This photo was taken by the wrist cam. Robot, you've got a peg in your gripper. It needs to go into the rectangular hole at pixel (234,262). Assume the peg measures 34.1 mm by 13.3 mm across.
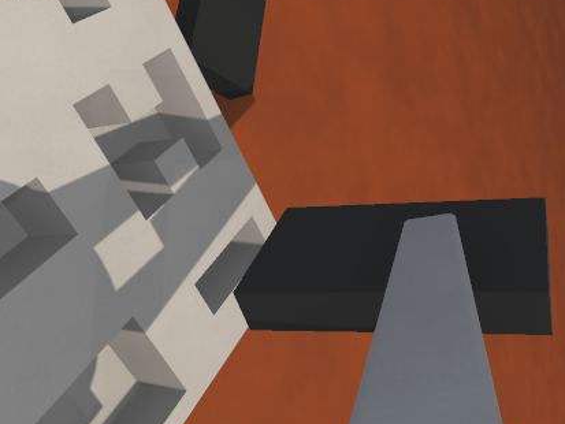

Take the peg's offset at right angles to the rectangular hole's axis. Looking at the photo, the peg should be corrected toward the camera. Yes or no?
No
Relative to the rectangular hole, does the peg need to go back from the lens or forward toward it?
Back from the lens, 32 mm.
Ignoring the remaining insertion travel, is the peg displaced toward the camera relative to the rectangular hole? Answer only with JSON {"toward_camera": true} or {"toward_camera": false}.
{"toward_camera": true}
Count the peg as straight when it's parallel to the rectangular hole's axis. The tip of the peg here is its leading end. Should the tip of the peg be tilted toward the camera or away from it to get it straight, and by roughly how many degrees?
Away from the camera, 8.5°
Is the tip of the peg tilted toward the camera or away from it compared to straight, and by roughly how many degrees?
Toward the camera, 8.5°
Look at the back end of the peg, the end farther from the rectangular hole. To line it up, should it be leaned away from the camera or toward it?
Toward it
